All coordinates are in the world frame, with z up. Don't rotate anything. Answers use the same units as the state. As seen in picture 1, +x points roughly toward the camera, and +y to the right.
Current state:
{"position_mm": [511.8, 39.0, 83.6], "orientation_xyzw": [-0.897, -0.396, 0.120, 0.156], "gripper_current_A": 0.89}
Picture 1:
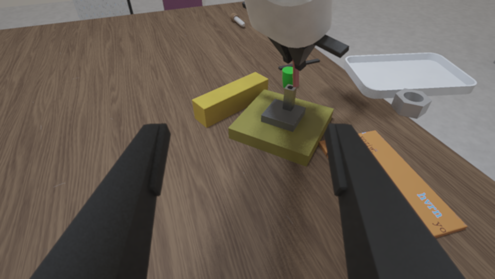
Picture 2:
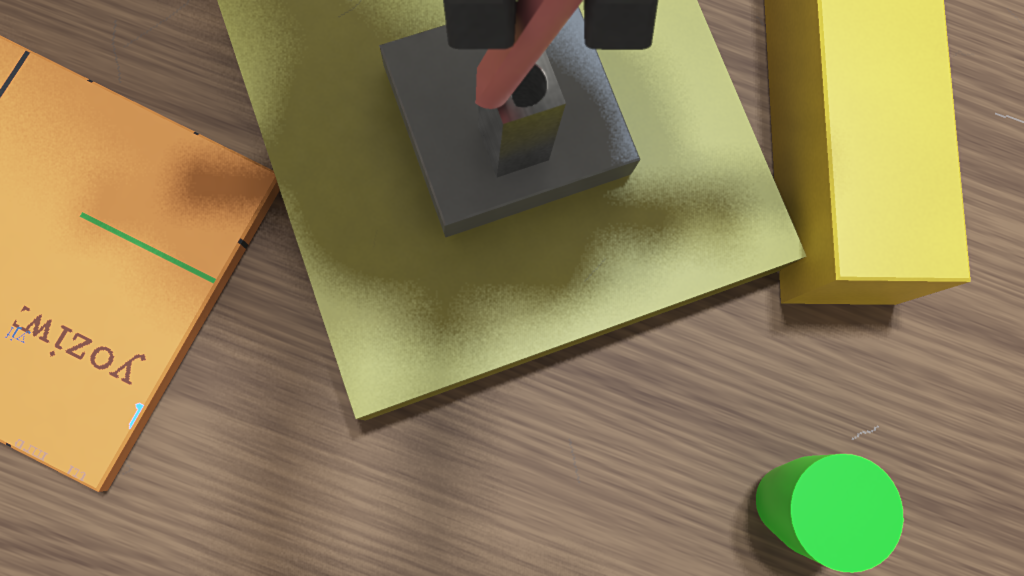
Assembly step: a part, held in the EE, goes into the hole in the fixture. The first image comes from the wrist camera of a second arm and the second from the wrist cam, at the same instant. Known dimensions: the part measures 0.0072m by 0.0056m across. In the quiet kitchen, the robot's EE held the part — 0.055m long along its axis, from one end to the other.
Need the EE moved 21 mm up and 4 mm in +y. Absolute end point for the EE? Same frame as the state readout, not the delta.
[511.8, 43.0, 104.6]
